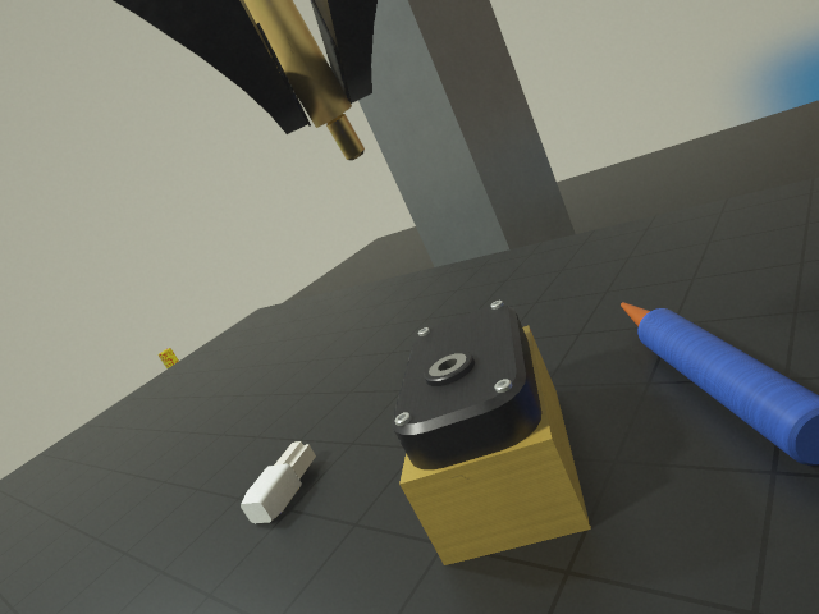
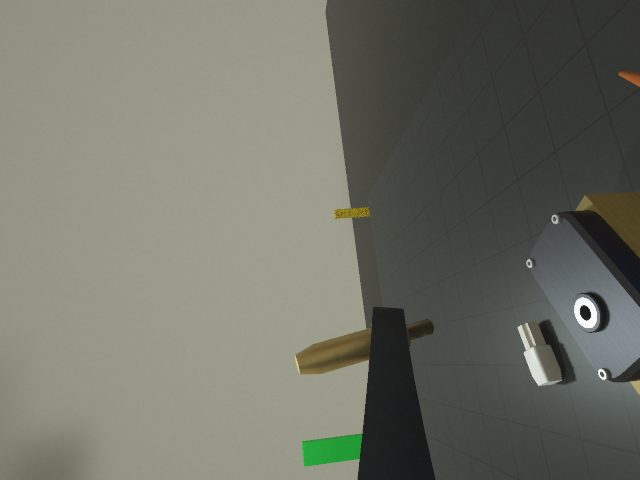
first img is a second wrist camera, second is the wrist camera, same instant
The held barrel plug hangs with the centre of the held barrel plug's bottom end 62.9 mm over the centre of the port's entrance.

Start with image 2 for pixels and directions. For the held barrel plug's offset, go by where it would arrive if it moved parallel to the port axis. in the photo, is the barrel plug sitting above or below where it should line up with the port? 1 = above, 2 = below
1
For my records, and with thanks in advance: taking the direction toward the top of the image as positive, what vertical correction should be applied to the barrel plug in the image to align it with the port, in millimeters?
-1 mm
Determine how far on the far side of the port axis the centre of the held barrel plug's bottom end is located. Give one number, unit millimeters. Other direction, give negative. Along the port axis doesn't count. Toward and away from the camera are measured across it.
-2
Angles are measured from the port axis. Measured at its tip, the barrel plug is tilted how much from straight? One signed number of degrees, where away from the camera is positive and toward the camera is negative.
+3°
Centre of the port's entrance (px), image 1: [447, 364]
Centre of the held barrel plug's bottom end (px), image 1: [357, 156]
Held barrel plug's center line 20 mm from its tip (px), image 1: [313, 82]
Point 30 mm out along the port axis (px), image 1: [403, 273]
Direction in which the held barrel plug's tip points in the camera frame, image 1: [0.48, 0.77, 0.42]
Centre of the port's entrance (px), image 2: [585, 312]
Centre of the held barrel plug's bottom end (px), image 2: [431, 325]
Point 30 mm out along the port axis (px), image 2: [513, 320]
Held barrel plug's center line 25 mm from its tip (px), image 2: [367, 344]
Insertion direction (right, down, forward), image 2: [0.99, -0.07, 0.13]
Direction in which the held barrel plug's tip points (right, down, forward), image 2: [0.95, -0.22, 0.20]
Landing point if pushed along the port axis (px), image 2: [588, 309]
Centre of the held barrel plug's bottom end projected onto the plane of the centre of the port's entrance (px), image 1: [454, 362]
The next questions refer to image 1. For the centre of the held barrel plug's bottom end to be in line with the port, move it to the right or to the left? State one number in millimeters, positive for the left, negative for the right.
2
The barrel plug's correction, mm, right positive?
-2 mm
